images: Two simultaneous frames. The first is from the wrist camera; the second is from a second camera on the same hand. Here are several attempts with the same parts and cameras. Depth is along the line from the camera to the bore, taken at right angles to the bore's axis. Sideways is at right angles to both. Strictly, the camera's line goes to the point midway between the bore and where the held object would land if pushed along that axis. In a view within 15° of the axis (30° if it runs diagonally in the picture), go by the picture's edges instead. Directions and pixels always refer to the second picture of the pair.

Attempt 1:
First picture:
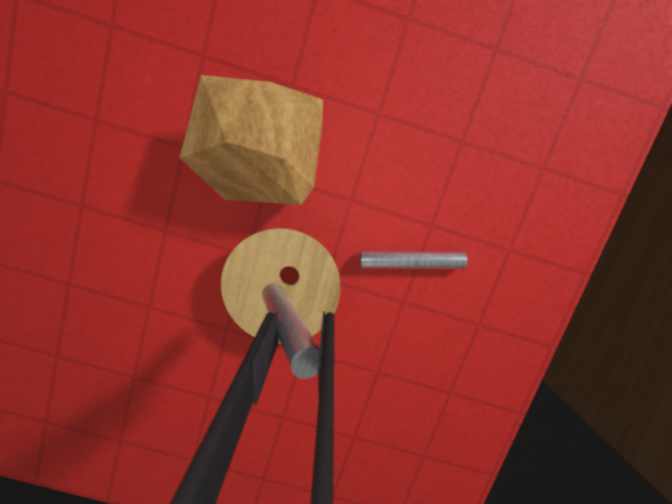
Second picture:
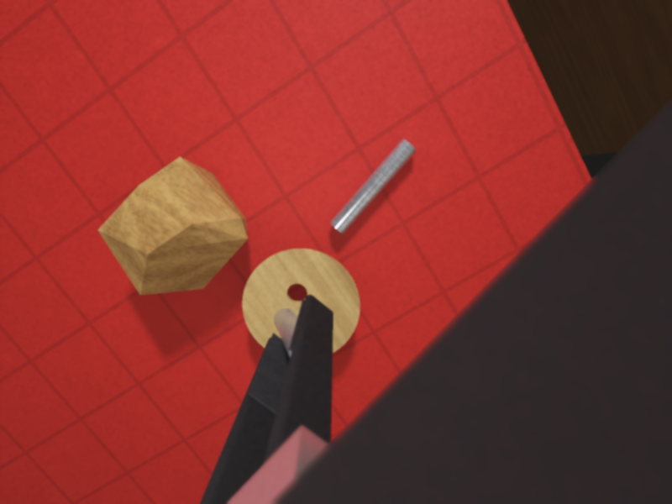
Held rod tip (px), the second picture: (284, 319)
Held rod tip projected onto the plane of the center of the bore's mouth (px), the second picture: (293, 298)

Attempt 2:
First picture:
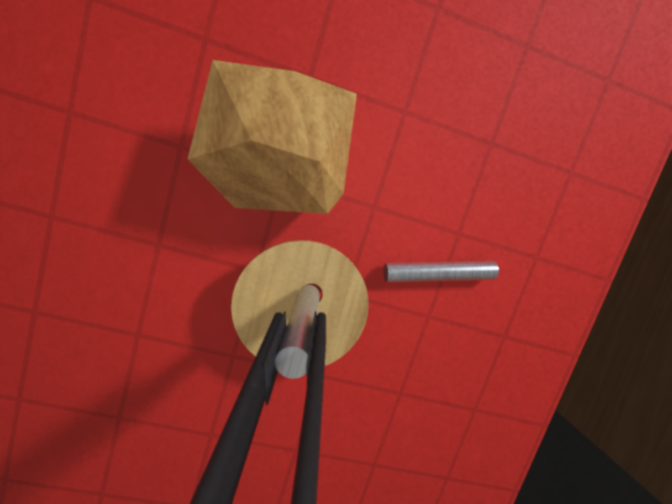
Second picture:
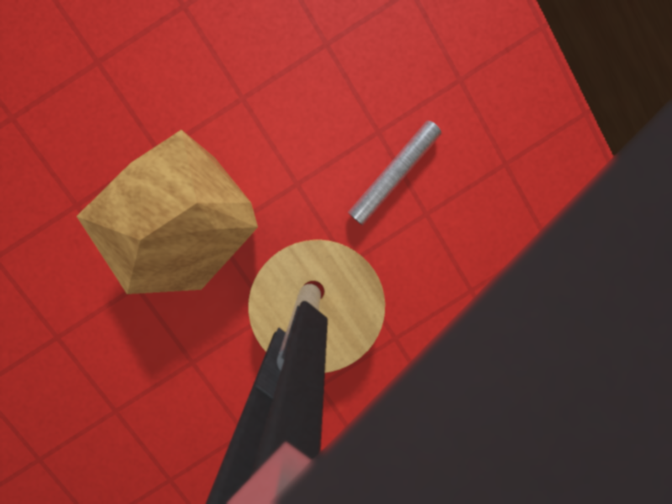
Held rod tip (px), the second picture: (309, 294)
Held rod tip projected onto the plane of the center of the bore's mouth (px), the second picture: (309, 292)

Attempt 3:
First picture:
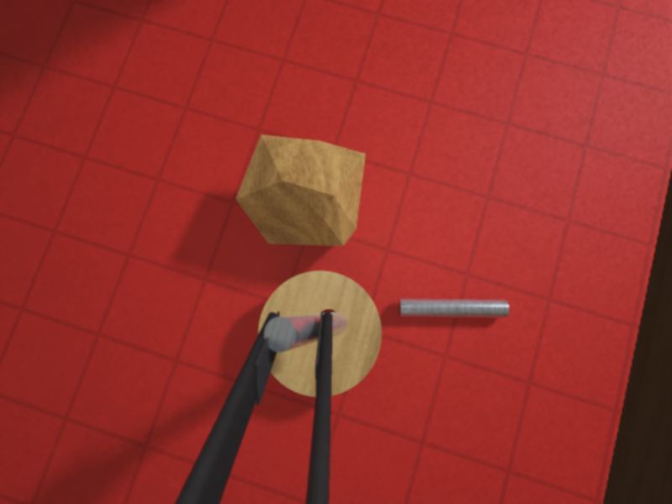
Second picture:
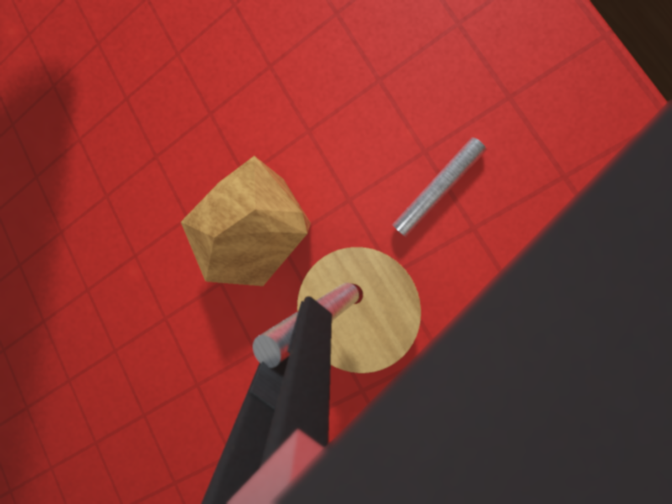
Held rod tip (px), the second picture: (348, 293)
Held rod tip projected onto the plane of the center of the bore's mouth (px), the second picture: (358, 288)
